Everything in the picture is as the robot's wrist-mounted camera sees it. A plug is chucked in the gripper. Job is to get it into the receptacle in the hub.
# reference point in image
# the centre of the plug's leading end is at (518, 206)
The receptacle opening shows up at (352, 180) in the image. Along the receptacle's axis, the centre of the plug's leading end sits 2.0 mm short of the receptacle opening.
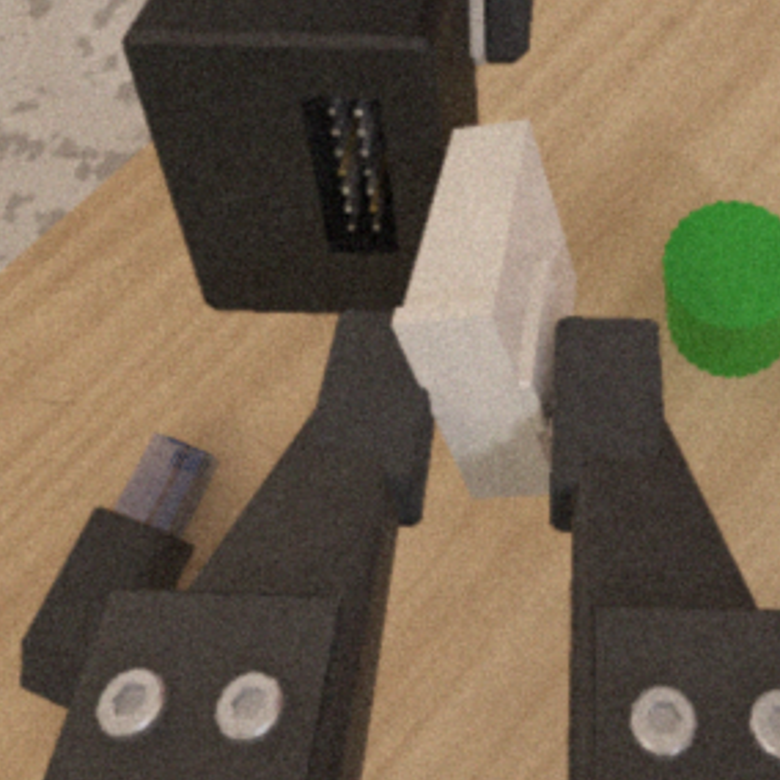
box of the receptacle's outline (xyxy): [299, 97, 400, 254]
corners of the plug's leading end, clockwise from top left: (454, 128), (529, 117), (576, 276), (509, 283)
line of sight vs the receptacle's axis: 44°
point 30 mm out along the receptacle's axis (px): (295, 393)
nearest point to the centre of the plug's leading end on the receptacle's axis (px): (349, 192)
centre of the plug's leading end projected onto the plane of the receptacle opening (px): (519, 194)
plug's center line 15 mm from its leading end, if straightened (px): (510, 304)
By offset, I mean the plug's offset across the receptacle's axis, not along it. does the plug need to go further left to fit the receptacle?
yes
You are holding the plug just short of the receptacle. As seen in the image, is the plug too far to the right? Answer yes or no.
Yes
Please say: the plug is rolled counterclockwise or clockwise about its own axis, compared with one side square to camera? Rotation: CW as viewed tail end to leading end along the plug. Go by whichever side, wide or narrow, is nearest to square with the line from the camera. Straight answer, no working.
counterclockwise
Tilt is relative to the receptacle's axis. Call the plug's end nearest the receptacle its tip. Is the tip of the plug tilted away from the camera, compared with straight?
Yes
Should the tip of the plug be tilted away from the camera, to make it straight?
No
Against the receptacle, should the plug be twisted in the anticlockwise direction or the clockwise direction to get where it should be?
clockwise
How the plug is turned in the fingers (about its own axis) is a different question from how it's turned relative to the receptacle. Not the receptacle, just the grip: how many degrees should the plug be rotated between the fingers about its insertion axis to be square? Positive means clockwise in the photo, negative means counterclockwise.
14°
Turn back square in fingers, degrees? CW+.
+14°
